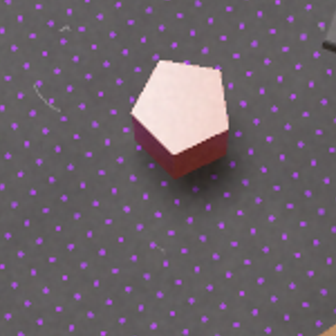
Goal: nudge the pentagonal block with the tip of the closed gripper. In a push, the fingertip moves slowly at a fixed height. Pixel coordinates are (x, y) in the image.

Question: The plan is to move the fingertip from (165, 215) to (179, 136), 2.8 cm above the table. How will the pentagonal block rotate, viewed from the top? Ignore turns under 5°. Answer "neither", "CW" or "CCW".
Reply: neither
